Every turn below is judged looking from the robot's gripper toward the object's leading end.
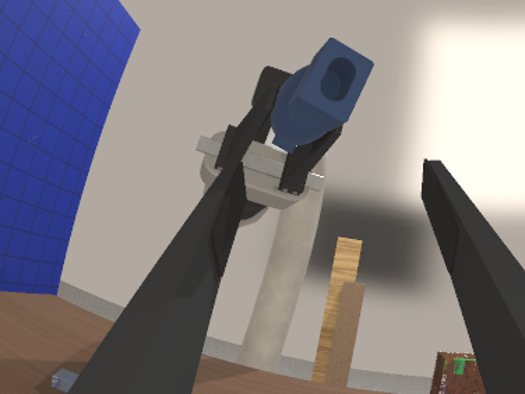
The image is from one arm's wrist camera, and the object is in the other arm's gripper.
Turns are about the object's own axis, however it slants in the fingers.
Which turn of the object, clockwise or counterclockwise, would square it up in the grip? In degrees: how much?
10° clockwise
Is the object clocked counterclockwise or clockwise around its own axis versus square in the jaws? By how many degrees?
10° counterclockwise
